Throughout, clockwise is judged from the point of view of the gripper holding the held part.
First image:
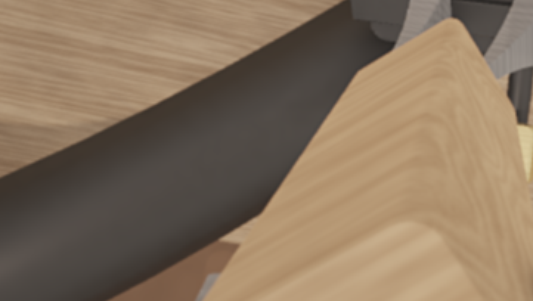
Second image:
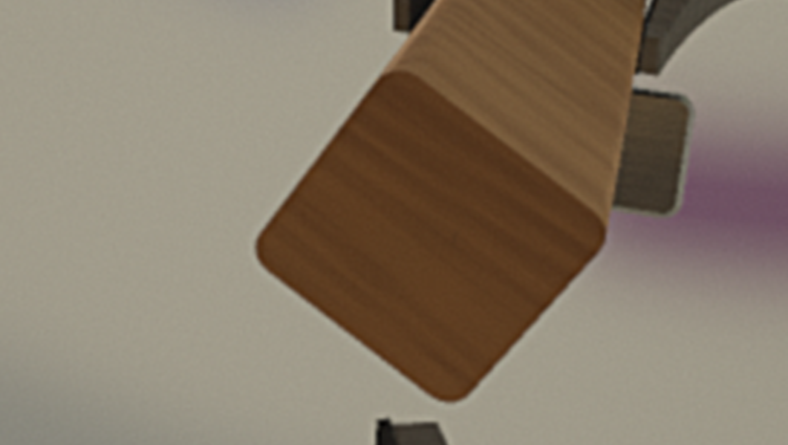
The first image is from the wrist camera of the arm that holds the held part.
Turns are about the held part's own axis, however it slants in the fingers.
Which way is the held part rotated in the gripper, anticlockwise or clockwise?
anticlockwise
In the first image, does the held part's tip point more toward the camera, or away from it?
away
